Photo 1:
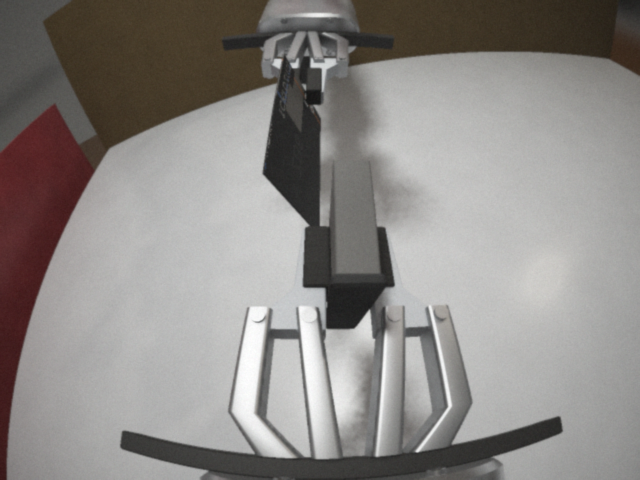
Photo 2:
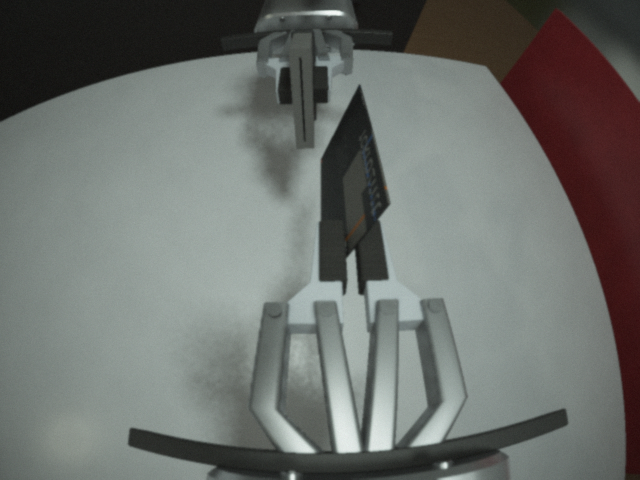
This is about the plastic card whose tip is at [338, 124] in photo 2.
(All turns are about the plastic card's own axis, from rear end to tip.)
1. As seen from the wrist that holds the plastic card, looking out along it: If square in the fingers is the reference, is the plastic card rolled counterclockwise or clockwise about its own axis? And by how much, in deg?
22 degrees clockwise

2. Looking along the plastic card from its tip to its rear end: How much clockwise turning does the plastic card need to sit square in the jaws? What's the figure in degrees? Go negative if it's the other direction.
+22

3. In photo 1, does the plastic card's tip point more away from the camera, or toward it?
toward
